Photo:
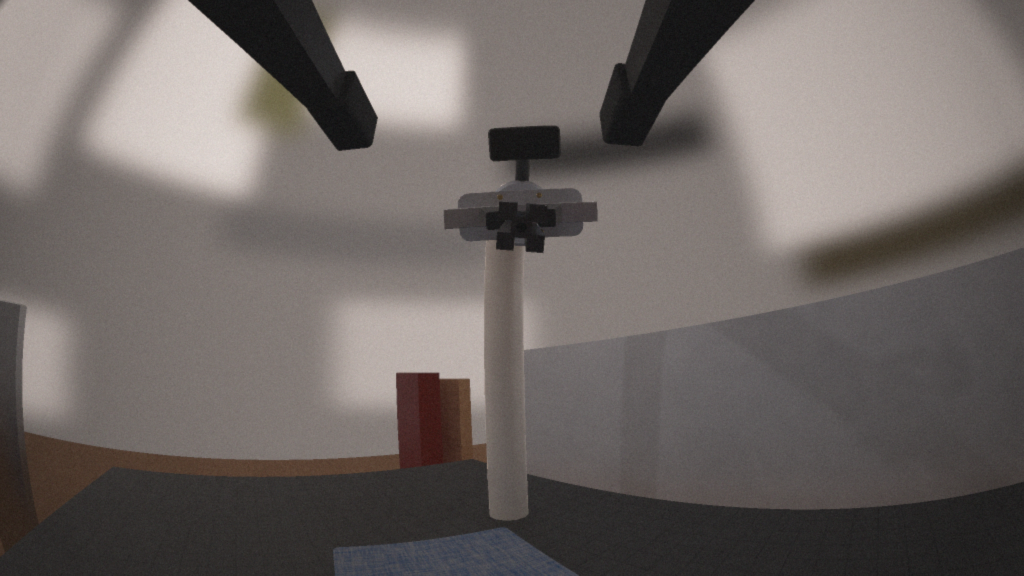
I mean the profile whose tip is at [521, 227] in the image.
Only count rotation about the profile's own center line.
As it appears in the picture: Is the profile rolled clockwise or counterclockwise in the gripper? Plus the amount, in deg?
8° clockwise

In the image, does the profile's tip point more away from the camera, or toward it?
Toward

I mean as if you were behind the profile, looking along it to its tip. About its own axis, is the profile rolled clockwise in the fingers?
No

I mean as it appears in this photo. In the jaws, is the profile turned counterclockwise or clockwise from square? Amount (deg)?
8° clockwise
